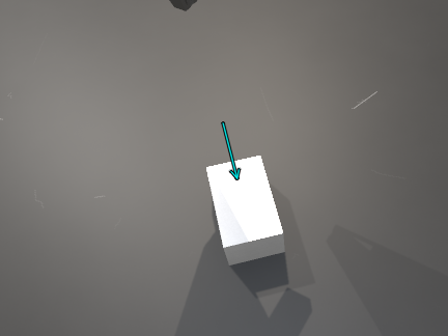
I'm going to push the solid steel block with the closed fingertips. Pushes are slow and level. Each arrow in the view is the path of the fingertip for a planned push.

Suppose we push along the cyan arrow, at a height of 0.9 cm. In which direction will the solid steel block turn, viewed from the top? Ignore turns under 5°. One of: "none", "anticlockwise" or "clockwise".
none
